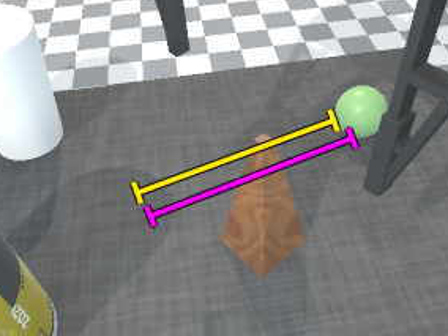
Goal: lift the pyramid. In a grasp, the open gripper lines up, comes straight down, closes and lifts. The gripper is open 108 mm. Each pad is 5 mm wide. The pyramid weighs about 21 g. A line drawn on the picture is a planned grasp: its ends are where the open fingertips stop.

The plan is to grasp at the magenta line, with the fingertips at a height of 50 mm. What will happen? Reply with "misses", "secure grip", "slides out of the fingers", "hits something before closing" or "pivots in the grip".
secure grip
